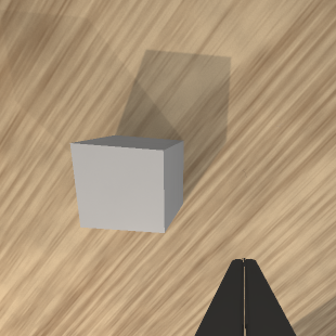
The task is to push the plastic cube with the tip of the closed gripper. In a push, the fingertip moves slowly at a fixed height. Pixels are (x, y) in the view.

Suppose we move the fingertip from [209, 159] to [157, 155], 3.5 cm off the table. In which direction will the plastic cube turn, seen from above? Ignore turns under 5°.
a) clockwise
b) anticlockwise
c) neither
b
